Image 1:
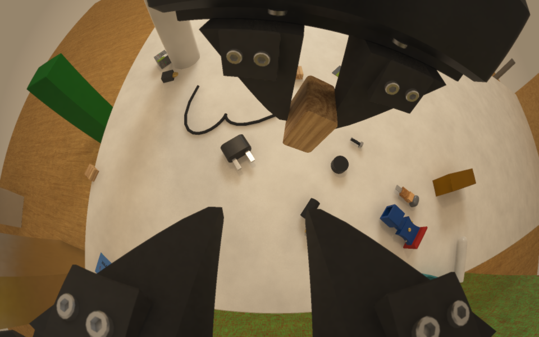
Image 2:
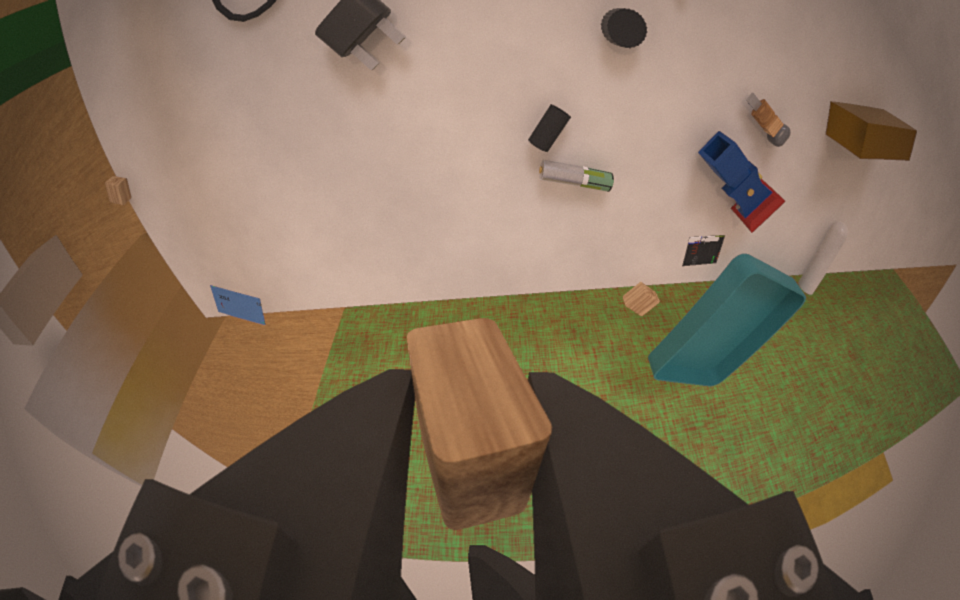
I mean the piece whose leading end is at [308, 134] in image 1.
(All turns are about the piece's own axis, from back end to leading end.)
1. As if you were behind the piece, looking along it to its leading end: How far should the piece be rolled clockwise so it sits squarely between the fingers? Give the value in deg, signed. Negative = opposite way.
16.6
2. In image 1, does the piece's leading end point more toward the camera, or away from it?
Toward
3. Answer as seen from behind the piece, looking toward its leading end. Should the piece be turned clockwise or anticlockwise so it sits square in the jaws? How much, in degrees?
Clockwise, 16.6°
